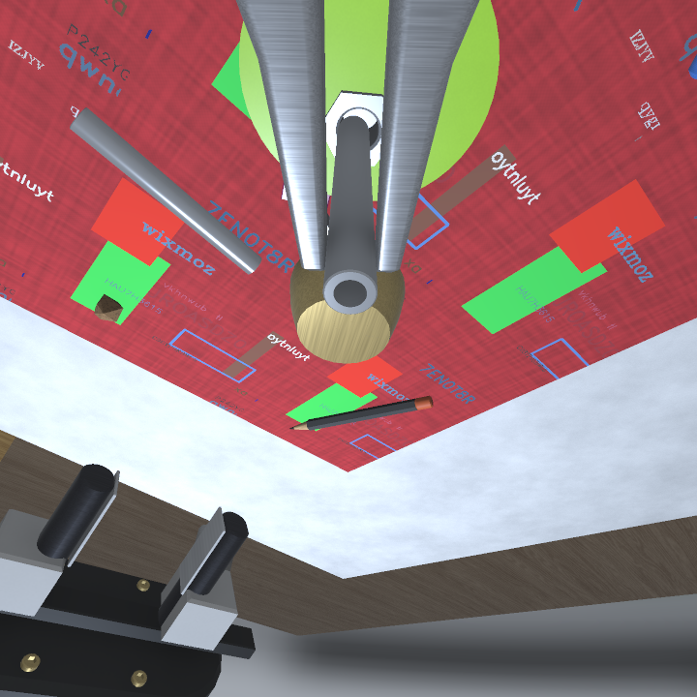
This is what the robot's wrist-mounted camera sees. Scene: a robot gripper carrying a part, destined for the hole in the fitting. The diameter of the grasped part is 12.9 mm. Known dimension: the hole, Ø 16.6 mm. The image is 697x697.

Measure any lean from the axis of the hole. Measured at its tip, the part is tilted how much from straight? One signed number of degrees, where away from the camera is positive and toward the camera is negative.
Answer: +5°

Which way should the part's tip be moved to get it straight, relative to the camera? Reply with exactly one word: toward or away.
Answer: toward

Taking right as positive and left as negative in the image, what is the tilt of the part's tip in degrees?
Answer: -2°

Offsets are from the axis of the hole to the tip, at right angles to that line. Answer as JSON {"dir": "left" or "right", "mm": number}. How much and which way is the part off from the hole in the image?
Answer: {"dir": "left", "mm": 2.1}

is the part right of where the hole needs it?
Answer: no
